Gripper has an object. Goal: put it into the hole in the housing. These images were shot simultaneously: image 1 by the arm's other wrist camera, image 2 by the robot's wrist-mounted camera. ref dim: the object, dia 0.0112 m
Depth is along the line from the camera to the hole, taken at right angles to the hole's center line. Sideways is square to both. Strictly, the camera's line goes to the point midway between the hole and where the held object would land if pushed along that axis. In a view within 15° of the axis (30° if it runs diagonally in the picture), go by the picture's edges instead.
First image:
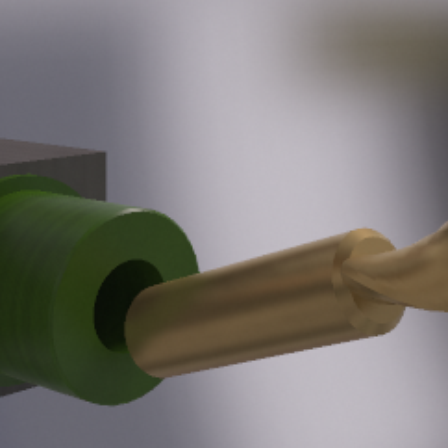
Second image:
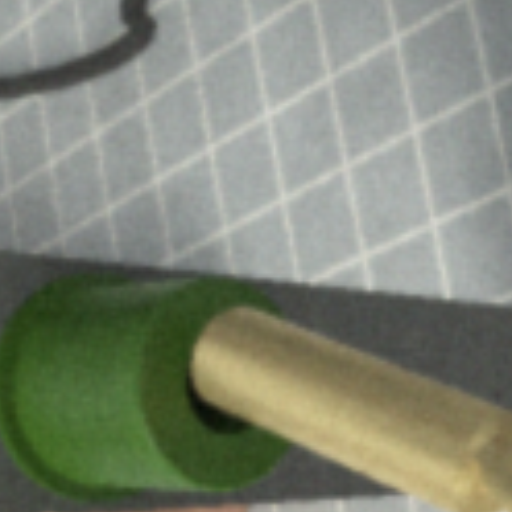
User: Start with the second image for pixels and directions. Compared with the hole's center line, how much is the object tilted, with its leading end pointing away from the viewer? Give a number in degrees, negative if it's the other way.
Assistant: -2
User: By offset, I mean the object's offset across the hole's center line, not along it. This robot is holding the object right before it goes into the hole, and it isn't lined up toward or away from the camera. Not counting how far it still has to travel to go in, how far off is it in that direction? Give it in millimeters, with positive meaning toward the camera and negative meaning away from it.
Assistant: +2 mm
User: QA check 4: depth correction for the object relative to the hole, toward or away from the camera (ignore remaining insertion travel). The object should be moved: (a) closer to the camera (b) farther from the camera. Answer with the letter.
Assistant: b
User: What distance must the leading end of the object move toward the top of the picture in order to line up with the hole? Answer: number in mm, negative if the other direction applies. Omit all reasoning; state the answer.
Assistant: -3
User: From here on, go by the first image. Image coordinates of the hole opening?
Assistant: [130, 306]
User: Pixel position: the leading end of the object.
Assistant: [157, 332]
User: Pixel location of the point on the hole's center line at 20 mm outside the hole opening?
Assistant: [245, 333]
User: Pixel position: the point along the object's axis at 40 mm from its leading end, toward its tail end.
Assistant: [386, 277]
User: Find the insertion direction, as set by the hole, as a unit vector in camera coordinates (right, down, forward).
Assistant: [-0.78, 0.00, 0.62]
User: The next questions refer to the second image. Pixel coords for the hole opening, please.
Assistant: [227, 384]
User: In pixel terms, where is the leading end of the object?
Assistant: [227, 353]
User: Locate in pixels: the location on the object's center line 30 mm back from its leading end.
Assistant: [432, 441]
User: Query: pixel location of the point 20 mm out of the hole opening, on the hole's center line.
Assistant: [356, 380]
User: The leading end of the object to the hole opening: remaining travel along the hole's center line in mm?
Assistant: 3 mm
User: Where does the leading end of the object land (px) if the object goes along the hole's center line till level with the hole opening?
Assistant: [212, 354]
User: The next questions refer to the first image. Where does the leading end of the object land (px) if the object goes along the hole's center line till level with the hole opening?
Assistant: [144, 328]
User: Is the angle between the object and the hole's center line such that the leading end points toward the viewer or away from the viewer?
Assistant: Away
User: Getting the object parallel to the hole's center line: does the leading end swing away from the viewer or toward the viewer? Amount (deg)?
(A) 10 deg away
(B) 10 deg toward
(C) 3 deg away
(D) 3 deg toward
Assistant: B
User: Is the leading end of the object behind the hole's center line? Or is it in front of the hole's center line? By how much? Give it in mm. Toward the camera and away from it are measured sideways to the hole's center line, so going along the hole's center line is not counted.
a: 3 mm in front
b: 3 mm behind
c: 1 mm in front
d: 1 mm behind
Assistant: b
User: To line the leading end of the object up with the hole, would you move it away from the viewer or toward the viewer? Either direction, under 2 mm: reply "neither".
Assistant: Toward
